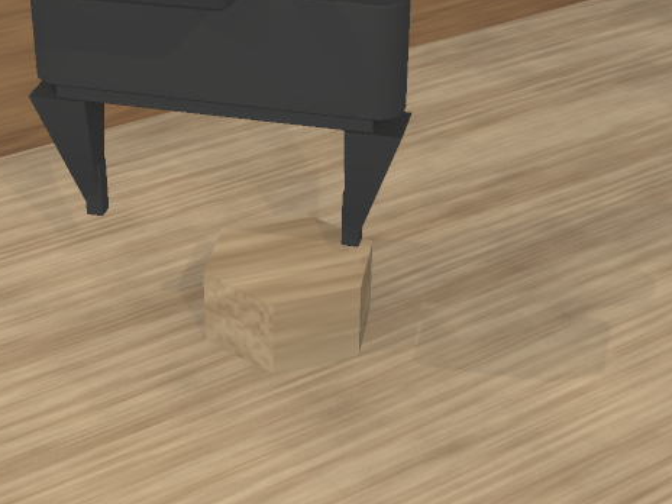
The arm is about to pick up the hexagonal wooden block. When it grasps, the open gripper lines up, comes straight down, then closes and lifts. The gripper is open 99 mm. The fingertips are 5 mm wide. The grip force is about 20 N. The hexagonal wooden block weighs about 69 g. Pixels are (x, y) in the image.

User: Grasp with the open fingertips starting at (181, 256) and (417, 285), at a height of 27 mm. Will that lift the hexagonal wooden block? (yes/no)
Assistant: yes
